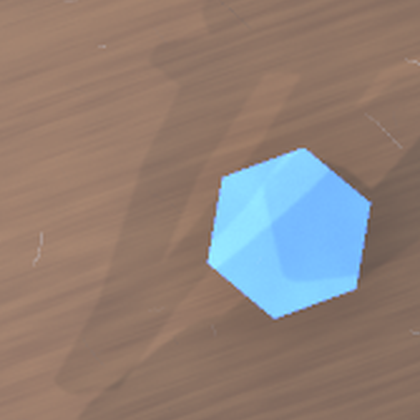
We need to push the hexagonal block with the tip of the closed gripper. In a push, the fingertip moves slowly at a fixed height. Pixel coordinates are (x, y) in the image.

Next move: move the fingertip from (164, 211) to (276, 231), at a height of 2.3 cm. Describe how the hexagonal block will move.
It slides along with almost no turn.
